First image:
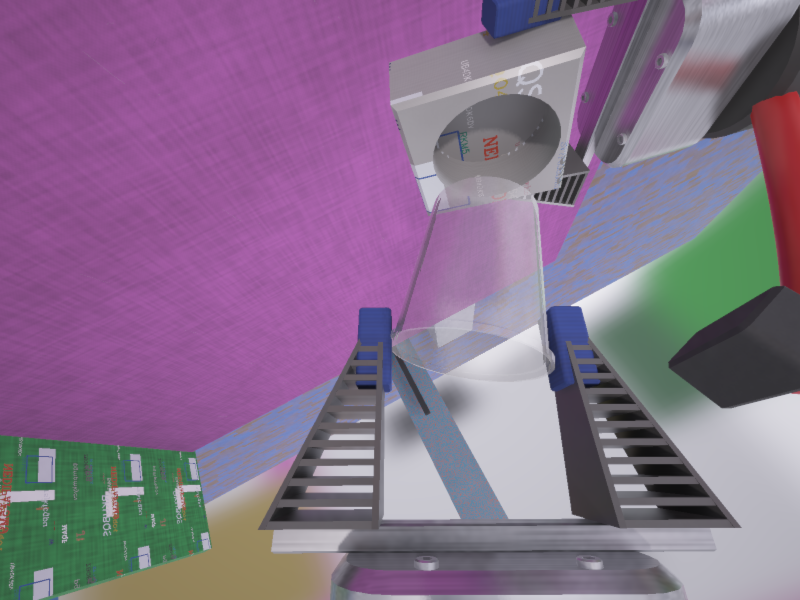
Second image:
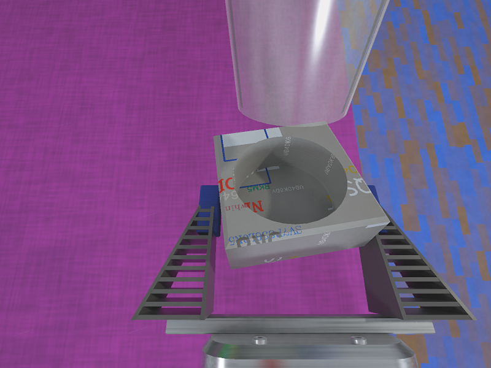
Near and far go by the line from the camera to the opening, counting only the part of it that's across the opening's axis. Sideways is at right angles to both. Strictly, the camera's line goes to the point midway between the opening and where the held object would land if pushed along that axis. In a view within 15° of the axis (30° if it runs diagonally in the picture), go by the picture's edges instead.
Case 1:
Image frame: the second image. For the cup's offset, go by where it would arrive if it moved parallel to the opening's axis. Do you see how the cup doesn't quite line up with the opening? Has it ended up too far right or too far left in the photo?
It's ended up too far left.
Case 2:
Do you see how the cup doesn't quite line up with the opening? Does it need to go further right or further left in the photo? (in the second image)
It needs to go further right.
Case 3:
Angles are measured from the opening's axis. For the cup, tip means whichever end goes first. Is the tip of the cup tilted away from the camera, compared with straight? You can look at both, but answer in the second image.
No
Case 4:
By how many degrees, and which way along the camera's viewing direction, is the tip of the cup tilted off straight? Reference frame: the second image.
13.2° toward the camera
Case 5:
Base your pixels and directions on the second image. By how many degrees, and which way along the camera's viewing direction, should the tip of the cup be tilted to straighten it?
13.2° away from the camera
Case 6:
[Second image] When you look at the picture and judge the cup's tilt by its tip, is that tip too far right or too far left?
The tip is too far right.
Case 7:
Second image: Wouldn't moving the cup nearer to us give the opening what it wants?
Yes
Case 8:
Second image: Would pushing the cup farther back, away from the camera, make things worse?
Yes
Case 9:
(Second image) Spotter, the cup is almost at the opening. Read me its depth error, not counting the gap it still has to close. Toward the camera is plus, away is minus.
-7.9 mm
